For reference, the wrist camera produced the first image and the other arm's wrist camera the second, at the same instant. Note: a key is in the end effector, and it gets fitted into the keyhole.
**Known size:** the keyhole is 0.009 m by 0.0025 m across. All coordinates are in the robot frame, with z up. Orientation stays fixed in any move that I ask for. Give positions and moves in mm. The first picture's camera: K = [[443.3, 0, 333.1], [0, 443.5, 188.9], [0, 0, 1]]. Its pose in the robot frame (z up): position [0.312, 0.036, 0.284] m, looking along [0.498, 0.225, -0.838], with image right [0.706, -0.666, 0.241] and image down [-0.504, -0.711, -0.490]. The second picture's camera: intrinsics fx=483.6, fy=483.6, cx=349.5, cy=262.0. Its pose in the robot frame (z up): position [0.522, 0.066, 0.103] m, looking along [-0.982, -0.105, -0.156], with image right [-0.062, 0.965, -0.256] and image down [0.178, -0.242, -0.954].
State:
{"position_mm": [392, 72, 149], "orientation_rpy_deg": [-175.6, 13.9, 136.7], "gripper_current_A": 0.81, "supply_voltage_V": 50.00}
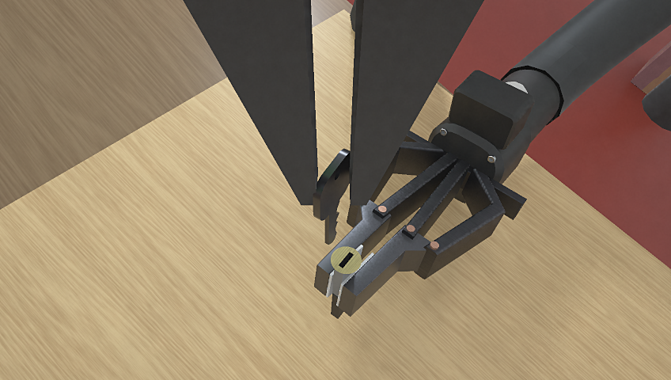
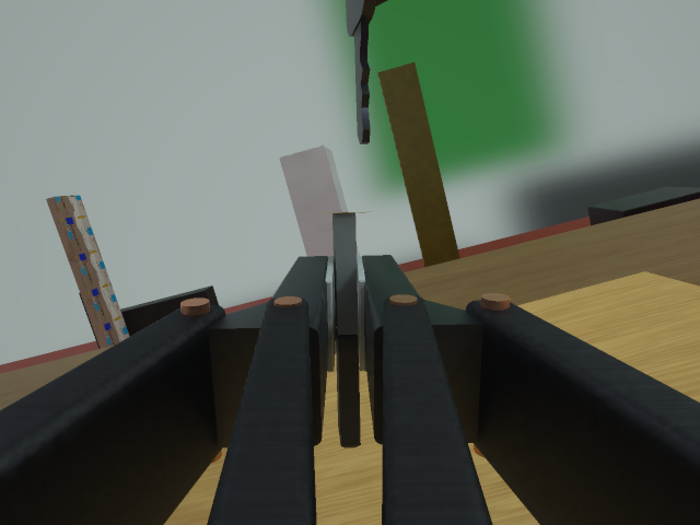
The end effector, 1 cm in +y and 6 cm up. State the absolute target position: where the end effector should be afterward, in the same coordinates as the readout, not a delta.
[392, 82, 209]
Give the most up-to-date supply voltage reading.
50.00 V
